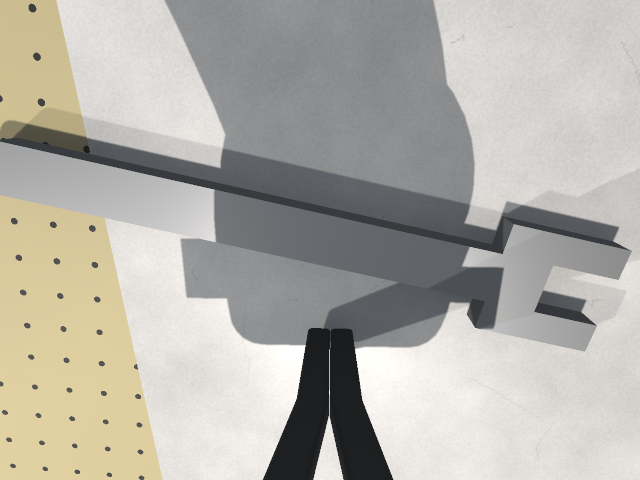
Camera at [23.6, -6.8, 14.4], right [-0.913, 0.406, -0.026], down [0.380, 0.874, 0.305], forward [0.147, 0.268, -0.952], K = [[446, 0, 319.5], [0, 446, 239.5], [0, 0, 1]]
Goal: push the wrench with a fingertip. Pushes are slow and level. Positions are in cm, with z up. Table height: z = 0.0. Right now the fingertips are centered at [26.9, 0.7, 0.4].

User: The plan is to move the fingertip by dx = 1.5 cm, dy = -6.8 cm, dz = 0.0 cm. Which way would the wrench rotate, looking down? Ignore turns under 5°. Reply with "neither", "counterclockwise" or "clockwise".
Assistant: clockwise

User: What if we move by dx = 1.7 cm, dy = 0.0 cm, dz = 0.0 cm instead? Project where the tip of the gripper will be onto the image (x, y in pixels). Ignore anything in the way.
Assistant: [287, 356]
